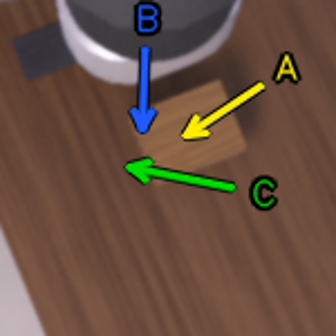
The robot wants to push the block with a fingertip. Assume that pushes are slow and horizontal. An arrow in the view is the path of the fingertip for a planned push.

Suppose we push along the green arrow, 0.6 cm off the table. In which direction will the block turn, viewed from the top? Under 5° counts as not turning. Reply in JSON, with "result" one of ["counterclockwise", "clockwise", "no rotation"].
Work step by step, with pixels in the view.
The push goes from [231, 187] to [130, 167].
In the view, it goes mostly left.
The center of mass is at [187, 133].
The push's line passes below the center of mass.
Pushing left, below the center of mass, turns it clockwise.
Answer: {"result": "clockwise"}
